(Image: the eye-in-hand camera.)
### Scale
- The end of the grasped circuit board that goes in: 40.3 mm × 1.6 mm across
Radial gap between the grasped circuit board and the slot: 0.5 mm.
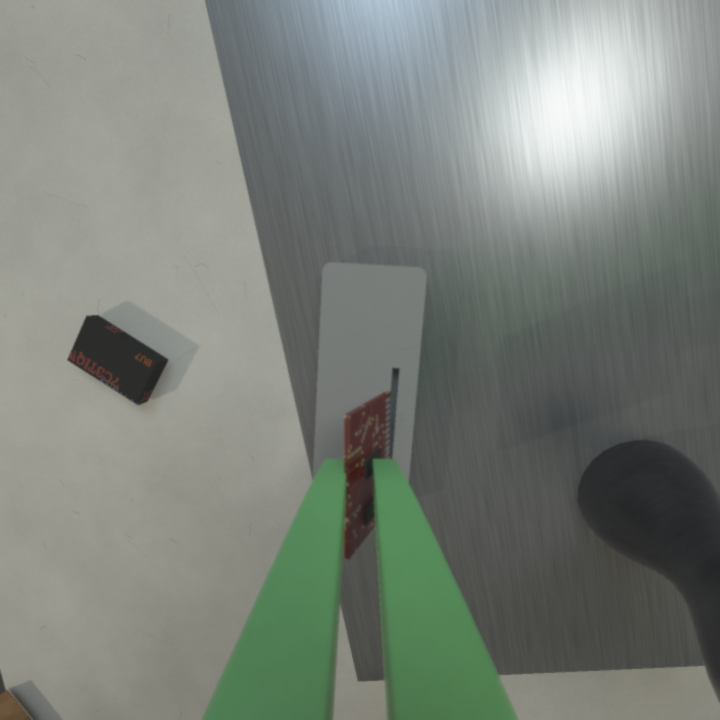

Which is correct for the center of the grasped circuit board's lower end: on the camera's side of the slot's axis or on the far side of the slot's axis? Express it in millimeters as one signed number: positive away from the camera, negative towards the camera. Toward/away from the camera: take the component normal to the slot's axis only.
4.9
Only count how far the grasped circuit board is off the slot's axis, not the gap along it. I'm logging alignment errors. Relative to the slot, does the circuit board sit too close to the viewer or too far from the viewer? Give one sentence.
It sits too far from the viewer.
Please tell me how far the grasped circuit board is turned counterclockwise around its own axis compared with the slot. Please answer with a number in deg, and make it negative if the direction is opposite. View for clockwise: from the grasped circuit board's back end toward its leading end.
4
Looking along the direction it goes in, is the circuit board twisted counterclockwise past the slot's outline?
Yes.
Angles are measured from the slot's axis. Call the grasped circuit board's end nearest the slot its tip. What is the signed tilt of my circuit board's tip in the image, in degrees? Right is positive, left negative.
16°
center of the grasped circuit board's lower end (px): (387, 450)
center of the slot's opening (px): (391, 424)
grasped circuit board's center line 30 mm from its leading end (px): (348, 487)
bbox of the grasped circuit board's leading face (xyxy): [384, 391, 390, 508]
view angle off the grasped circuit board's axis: 28°
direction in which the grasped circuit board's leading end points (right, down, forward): [0.41, -0.13, 0.90]
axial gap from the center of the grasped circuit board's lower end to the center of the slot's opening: 12.8 mm
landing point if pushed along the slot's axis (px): (390, 437)
